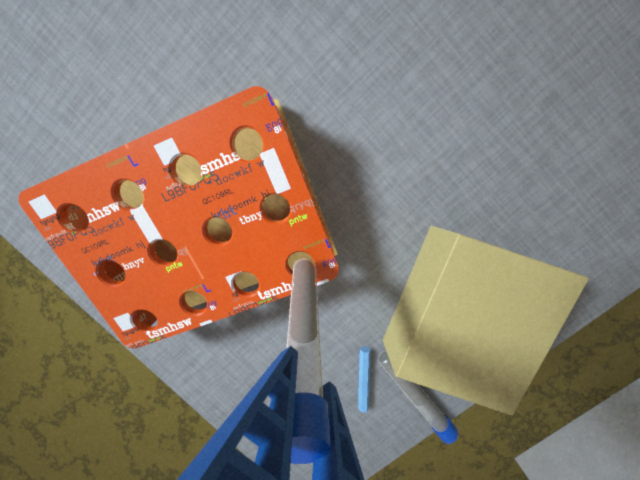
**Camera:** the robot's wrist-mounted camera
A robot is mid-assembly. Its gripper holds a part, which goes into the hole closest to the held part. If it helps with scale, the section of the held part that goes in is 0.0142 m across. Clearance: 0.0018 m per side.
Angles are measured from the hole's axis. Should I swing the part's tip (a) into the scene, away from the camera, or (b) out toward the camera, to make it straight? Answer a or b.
a
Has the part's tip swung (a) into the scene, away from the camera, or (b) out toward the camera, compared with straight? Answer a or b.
b
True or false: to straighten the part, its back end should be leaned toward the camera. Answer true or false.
true
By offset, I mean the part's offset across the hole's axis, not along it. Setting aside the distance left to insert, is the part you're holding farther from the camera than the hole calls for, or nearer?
Nearer
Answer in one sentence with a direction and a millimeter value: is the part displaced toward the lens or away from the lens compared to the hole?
It is displaced 2.7 mm toward the lens.
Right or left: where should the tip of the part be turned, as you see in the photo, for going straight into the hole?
right
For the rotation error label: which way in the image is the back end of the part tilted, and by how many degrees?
Right, 3°
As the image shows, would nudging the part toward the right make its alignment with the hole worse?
Yes
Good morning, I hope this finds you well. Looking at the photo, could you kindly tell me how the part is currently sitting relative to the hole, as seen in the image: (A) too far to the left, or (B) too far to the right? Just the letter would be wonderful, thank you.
B
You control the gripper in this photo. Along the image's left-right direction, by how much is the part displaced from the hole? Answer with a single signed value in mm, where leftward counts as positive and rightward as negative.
-2.9 mm
